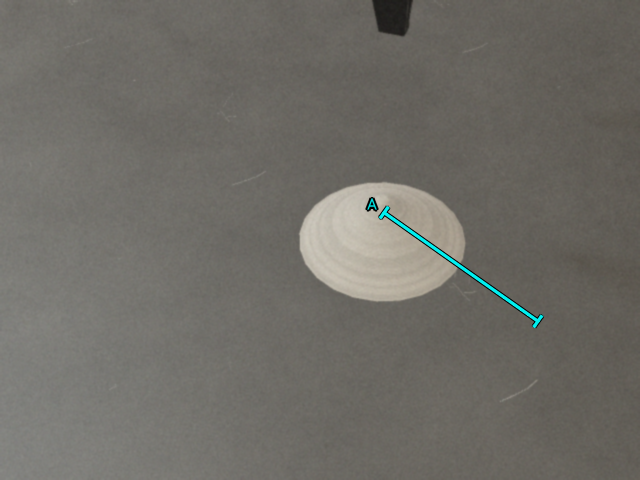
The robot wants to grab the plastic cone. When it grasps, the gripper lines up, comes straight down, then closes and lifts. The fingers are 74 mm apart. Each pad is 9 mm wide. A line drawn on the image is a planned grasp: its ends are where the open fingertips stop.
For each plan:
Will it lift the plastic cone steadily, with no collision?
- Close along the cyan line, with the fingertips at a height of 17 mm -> No.
